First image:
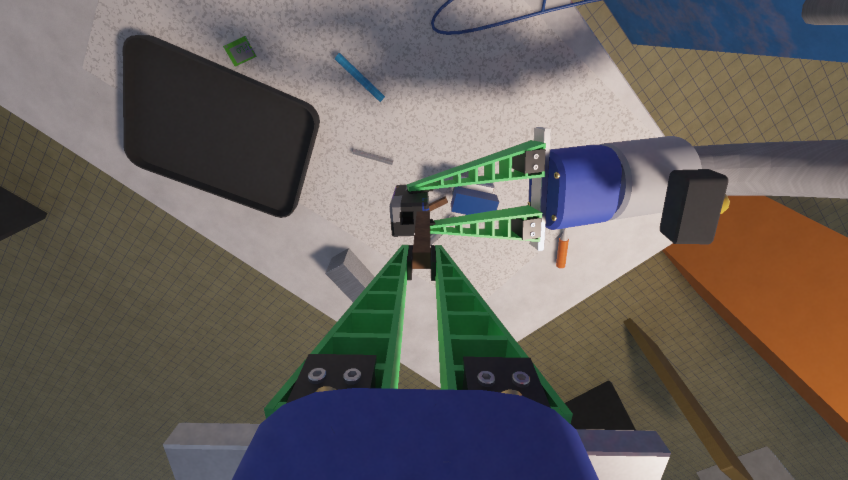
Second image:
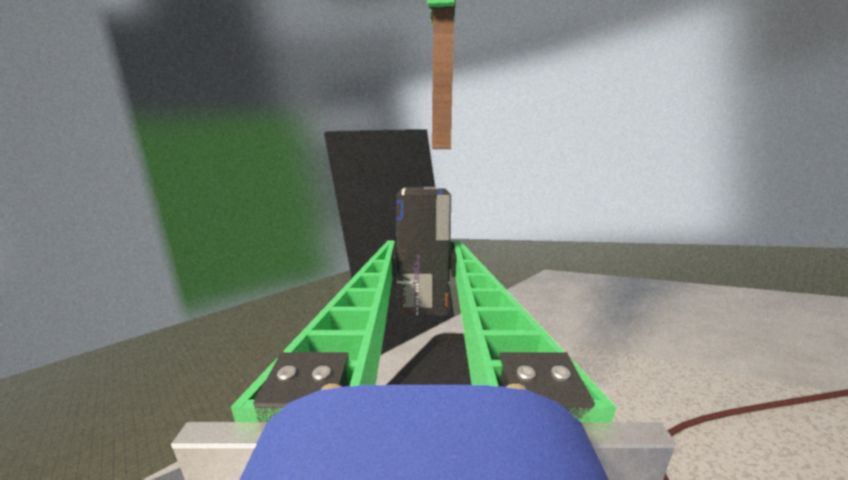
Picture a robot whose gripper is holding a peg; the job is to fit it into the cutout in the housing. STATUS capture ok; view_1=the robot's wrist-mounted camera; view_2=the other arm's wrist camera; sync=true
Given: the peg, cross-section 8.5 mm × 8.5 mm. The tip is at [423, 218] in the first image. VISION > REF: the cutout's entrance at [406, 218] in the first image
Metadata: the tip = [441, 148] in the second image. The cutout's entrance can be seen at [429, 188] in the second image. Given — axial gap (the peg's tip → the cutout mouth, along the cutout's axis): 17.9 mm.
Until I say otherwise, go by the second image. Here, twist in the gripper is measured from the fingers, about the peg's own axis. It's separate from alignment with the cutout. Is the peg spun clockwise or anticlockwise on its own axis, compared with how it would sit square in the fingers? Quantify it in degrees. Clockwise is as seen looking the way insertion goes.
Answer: 1° anticlockwise

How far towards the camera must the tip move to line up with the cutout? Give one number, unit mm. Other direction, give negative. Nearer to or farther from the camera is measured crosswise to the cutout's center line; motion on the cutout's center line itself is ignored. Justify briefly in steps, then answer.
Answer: The second image: tip at [441, 148], cutout at [429, 188]
The first image: tip at [423, 218], cutout at [406, 218]
Let g be the gap along the axis, d the offset away from the second image's camera, and s the offset to the right in the second image
s ≈ 5.6 mm
In the second image it looks 17.4 mm out along the axis: 1.0 g + 0.04 d = 17.4
In the first image it looks 10.6 mm across the axis (right is positive): -0.98 d - 0.2 s = 10.6
Solving: g = 17.9 mm, d = -12.0 mm
=> -12.0
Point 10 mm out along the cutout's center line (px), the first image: [405, 222]
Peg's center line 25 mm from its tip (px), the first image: [422, 231]
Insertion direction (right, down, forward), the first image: [0.00, -0.37, 0.93]
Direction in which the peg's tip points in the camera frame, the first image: [0.01, -0.37, 0.93]
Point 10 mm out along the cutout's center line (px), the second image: [429, 167]
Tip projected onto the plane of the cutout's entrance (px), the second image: [441, 189]
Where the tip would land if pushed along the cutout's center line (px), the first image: [423, 209]
